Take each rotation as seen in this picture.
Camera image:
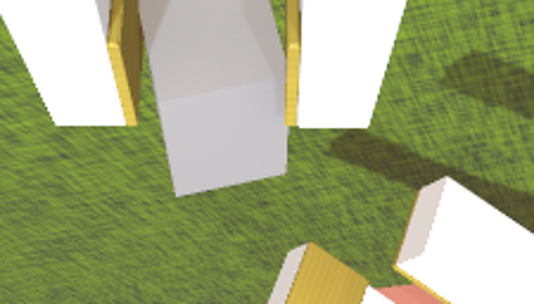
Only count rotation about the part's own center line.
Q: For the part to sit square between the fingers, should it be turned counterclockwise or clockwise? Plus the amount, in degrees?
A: 14 degrees clockwise

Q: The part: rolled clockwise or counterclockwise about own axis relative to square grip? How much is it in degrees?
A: 14 degrees counterclockwise

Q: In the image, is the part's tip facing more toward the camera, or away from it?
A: away
